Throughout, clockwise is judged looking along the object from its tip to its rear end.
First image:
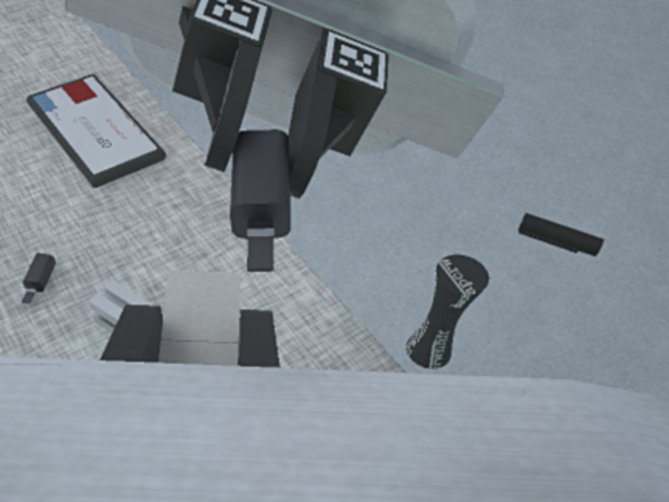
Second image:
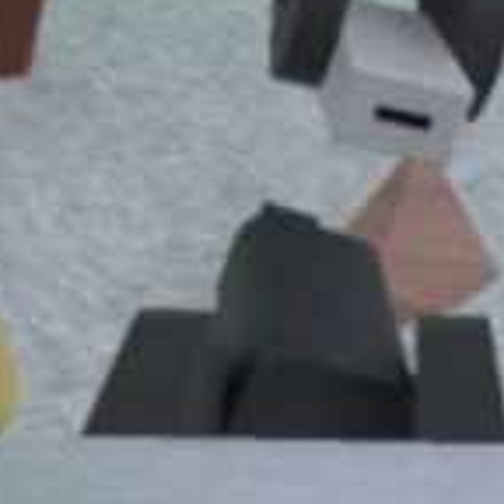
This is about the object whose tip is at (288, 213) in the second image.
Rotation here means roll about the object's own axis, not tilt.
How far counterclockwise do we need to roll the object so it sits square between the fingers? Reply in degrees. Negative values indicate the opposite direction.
-20

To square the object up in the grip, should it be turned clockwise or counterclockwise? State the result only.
Clockwise
